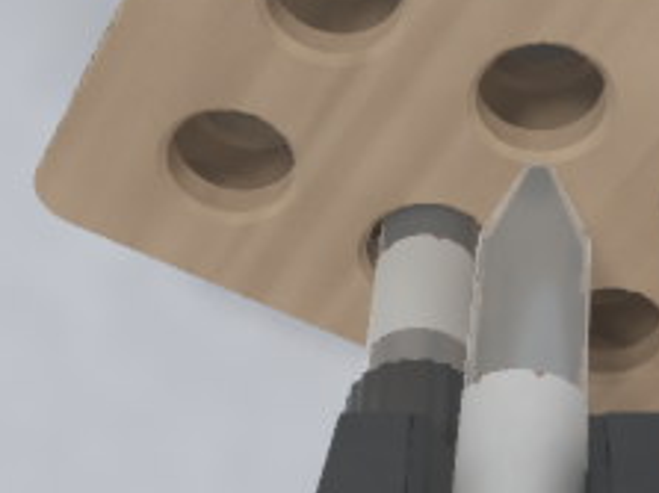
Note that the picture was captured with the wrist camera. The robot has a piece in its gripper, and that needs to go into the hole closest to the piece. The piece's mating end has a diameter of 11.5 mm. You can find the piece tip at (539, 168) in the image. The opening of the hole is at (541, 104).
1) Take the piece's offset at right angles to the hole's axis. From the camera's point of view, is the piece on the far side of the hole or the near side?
The far side

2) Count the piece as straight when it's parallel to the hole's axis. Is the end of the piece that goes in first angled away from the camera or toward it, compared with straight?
toward

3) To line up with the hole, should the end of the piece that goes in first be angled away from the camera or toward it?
away

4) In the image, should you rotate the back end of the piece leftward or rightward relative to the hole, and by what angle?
Rightward, 4°

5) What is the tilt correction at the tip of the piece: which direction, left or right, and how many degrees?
Left, 4°
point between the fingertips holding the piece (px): (508, 468)
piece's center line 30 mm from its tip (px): (523, 414)
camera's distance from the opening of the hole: 14.4 cm
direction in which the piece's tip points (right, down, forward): [0.07, -0.67, 0.74]
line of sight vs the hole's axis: 35°
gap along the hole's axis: 3 mm
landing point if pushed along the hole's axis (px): (538, 148)
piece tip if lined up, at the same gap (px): (542, 122)
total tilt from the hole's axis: 11°
